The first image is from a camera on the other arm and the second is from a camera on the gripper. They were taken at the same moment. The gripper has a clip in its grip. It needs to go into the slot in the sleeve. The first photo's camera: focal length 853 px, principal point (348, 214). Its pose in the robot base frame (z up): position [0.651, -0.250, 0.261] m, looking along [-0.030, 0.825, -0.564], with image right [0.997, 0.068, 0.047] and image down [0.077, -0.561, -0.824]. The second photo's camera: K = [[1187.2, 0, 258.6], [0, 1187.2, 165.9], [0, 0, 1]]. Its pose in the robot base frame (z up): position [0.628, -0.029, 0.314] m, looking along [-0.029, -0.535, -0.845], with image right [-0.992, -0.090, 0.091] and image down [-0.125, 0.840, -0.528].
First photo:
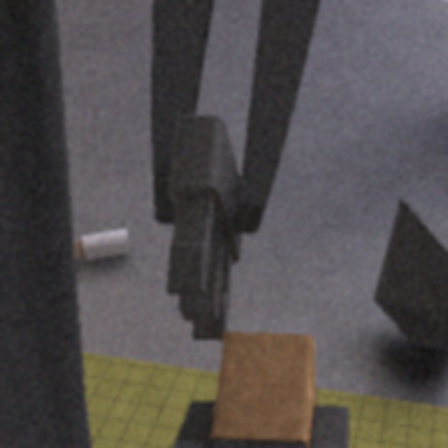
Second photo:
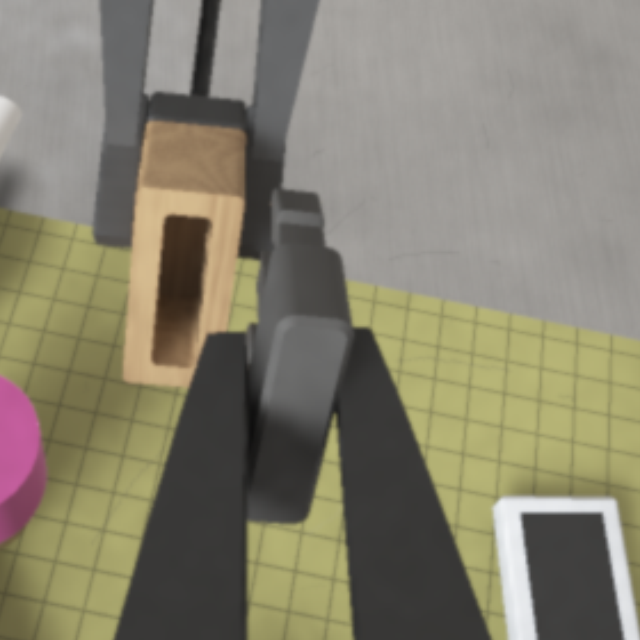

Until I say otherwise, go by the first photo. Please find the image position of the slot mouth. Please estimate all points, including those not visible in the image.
(274, 373)
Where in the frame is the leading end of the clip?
(198, 316)
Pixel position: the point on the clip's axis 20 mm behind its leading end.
(206, 230)
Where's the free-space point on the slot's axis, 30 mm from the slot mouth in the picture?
(285, 251)
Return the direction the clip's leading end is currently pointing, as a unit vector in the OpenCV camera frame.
[-0.02, 0.88, -0.47]
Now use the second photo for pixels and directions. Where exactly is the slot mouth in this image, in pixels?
(180, 294)
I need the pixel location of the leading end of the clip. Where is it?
(281, 268)
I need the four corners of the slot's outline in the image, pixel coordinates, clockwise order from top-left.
(163, 213), (213, 217), (195, 368), (150, 364)
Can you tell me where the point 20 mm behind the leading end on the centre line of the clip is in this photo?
(287, 346)
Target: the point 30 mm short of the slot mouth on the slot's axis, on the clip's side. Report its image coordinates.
(169, 422)
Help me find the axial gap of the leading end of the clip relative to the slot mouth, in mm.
6.6
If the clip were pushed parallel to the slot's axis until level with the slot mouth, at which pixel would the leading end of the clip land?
(280, 243)
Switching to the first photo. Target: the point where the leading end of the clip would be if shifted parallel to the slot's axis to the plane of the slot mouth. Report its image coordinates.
(193, 347)
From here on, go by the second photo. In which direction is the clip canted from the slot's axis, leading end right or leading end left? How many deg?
1.6° left
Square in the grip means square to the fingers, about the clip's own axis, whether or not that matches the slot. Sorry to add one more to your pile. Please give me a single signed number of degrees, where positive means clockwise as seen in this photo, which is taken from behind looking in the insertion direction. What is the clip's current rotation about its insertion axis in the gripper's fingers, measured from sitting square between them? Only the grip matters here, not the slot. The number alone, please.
11.4
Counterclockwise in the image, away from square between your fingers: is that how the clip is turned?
No
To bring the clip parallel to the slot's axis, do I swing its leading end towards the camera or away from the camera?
Towards
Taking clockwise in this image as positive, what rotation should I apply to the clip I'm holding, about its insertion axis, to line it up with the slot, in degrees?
-2.3°
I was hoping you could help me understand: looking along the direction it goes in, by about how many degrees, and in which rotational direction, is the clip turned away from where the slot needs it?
2.3° clockwise
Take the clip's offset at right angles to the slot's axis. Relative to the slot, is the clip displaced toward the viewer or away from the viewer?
Toward the viewer
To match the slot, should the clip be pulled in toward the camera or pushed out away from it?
Pushed out
